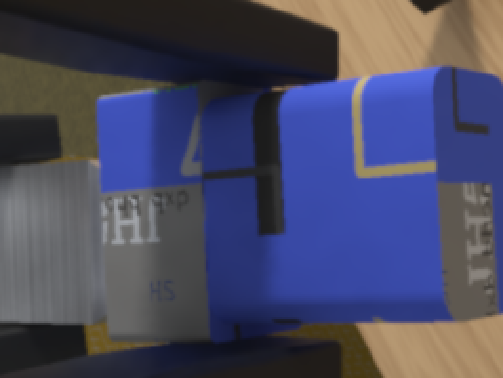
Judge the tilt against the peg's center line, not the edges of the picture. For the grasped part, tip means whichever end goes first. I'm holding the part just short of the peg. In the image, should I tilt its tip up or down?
Up
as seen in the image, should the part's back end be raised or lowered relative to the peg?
it should be lowered.
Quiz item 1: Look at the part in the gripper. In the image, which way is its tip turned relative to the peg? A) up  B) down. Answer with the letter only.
B
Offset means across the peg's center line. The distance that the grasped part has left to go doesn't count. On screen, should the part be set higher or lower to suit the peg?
lower
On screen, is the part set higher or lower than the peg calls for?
higher
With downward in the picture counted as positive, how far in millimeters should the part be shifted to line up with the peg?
+3.2 mm
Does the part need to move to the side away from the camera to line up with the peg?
Yes
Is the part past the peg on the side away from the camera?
No
